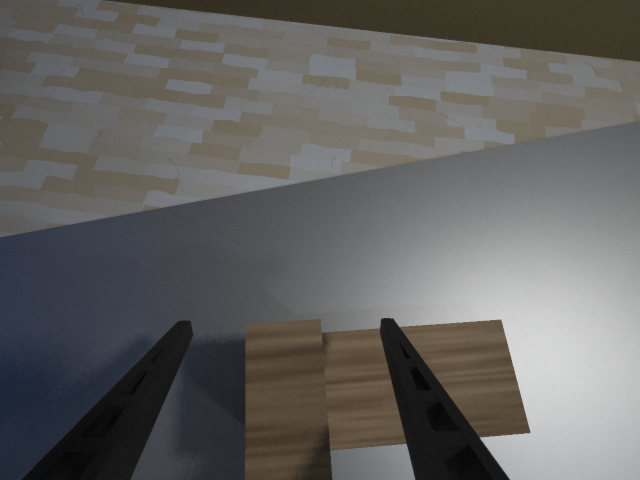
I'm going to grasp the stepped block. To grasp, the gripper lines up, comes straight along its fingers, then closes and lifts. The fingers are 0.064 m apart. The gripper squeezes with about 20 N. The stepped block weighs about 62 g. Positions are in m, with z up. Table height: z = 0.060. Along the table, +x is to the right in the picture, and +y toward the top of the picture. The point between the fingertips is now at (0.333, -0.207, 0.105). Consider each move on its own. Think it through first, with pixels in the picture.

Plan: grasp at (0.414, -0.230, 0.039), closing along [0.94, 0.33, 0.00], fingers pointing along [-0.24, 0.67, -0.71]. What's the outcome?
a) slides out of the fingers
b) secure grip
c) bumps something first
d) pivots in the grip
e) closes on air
Open fingertips: (398, 413) and (512, 366)
Their height above the table: -0.021 m
Way in: a finger hits the table at (568, 422).
Answer: c

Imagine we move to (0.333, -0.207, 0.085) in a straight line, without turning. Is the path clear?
Path of the gripper's tip: (286, 326) to (290, 332)
Height above the table: 0.045 m to 0.025 m
Nothing is in the way.
Answer: Yes.
